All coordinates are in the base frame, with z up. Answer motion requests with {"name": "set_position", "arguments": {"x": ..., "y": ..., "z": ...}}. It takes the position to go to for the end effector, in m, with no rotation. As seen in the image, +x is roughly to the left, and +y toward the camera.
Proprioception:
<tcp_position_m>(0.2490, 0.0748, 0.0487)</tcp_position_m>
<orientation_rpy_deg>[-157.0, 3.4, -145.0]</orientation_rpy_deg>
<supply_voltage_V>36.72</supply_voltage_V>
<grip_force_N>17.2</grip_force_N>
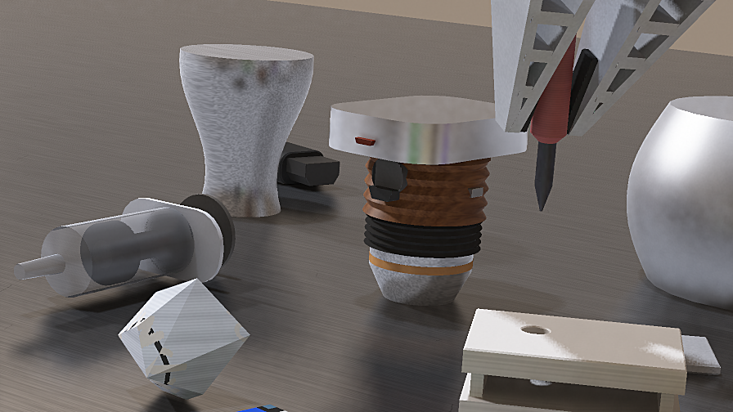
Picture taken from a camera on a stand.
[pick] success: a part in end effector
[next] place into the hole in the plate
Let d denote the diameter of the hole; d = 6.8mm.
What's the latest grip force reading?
17.2 N

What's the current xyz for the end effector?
(0.2490, 0.0748, 0.0487)
